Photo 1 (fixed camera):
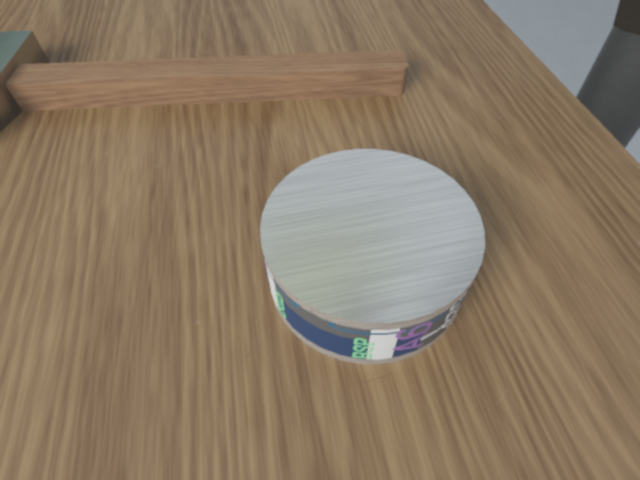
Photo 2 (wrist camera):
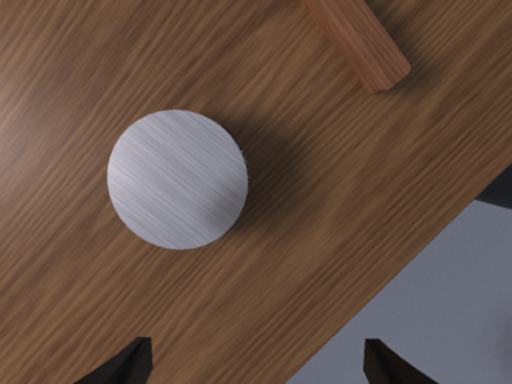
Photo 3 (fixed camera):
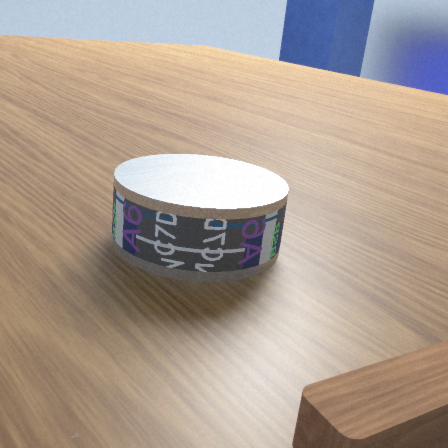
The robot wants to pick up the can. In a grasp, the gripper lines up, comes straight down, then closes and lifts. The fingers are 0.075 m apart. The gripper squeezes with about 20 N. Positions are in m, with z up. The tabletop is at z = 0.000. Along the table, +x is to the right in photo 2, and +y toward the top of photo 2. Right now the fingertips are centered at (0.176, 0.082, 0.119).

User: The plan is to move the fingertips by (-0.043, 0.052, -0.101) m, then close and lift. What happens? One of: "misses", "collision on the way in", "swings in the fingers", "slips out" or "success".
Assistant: collision on the way in

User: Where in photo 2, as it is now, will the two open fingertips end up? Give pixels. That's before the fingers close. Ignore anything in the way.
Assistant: (135, 176) and (249, 177)
